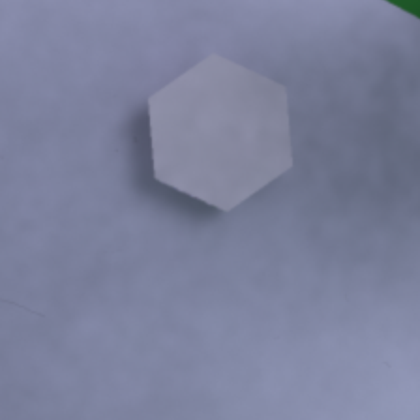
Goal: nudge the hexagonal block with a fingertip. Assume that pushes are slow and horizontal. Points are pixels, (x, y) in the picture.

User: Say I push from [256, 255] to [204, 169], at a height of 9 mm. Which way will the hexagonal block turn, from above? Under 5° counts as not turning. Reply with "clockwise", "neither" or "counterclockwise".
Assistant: clockwise
